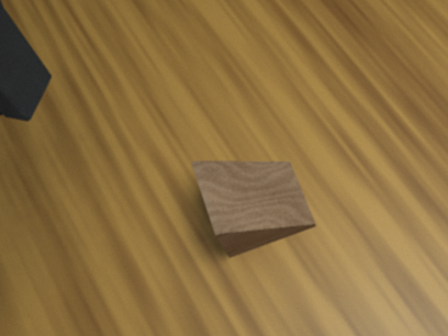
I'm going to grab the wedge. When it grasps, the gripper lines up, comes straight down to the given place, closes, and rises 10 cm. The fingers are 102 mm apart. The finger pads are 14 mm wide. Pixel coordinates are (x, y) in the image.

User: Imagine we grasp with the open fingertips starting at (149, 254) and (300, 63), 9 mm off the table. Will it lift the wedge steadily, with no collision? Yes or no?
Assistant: No
